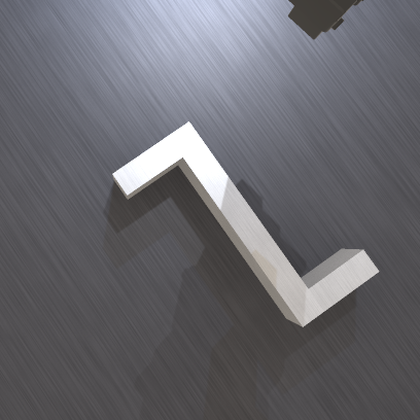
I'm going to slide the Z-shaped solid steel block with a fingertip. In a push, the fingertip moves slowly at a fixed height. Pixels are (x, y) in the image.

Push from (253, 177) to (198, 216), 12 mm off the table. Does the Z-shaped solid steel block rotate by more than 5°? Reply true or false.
true

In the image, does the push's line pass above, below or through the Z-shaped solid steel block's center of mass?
Above it

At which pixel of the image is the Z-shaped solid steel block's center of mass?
(239, 223)

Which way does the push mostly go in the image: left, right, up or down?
left
